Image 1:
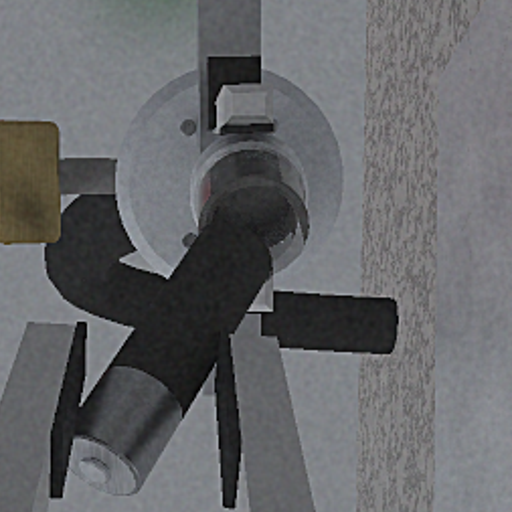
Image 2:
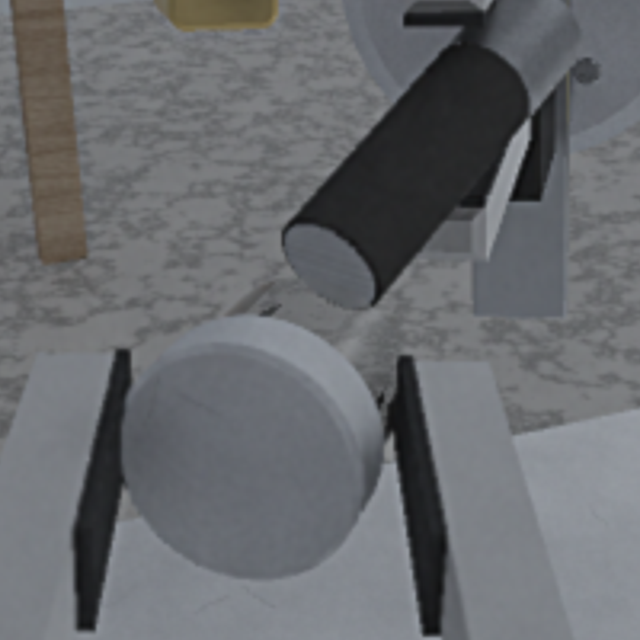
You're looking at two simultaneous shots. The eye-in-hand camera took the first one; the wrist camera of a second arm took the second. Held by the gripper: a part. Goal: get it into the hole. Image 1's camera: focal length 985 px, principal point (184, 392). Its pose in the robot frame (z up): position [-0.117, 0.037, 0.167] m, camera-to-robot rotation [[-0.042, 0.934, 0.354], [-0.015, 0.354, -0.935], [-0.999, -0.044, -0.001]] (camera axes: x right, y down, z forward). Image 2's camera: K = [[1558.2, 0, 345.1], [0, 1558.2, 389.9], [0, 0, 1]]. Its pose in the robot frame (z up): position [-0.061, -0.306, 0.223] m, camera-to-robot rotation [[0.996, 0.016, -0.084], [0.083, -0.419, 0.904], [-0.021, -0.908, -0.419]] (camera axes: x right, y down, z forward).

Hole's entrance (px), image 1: (253, 229)
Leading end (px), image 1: (235, 252)
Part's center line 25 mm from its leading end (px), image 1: (172, 350)
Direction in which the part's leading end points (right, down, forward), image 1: [0.44, -0.72, 0.54]
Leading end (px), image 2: (329, 267)
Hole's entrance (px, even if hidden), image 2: (311, 372)
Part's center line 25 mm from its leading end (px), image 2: (438, 139)
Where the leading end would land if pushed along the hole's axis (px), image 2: (273, 328)
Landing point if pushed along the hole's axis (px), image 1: (231, 208)
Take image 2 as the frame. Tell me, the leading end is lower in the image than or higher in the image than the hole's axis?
Higher
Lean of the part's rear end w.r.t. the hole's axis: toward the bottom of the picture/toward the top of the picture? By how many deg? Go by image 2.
25° up
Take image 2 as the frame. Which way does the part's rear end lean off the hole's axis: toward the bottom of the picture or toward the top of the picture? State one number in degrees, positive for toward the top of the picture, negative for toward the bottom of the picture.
25
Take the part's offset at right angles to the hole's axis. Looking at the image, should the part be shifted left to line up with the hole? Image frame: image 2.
No
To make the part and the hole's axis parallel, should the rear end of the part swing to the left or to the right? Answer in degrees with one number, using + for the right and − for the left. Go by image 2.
-19
